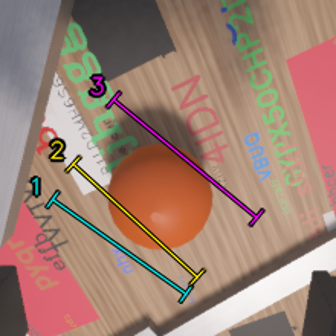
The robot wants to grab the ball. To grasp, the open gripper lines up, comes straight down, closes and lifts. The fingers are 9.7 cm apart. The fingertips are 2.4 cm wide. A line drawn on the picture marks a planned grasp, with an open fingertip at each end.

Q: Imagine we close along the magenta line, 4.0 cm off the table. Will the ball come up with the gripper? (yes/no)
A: no
